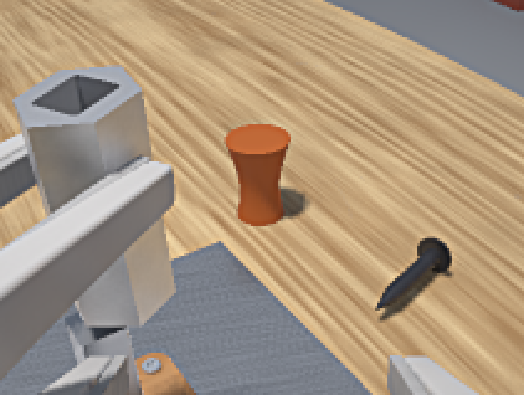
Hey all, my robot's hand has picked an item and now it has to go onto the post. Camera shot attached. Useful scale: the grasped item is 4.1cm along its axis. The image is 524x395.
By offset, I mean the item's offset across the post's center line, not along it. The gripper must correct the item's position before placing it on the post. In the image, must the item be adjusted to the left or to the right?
To the left
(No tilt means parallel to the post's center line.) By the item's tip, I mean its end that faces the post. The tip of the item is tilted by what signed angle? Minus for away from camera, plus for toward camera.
-4.0°
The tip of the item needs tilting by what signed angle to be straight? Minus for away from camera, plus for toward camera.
+4.0°
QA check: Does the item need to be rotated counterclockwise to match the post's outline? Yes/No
No
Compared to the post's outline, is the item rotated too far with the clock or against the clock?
against
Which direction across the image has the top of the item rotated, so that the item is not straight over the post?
Left
